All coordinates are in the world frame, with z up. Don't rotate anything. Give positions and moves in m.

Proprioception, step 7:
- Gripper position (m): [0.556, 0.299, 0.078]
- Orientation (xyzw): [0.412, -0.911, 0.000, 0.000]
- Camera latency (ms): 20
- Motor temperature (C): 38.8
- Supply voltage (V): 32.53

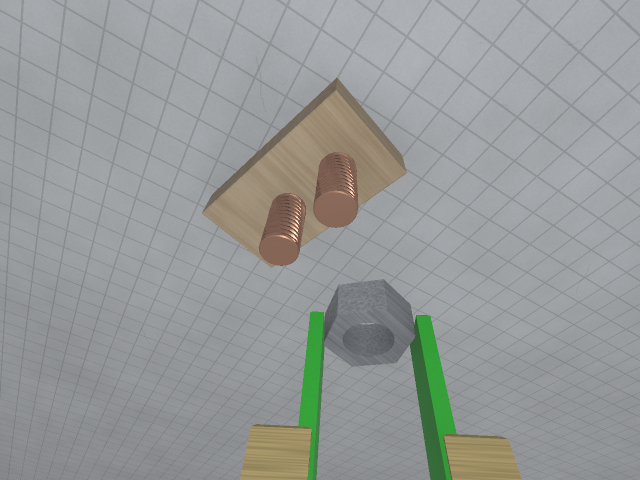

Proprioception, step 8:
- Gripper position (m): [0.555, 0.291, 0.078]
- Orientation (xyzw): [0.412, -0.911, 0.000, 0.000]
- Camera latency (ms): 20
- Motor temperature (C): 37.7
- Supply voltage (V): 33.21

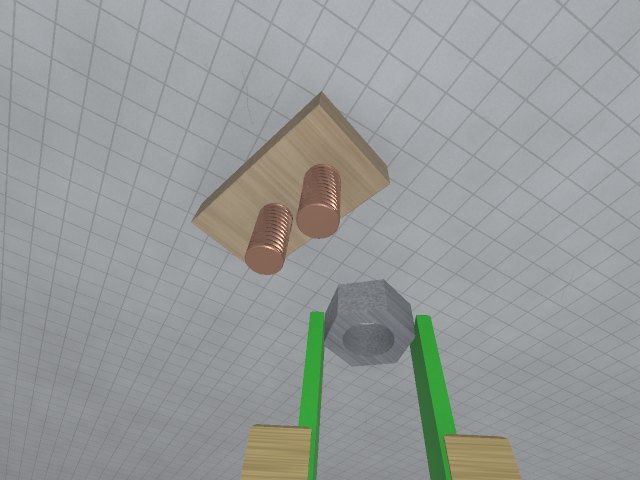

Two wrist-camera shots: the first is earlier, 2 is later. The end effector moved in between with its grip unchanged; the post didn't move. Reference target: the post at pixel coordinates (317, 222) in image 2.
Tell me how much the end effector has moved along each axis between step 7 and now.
[-0.001, -0.008, 0.000]

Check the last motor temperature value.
37.7 C
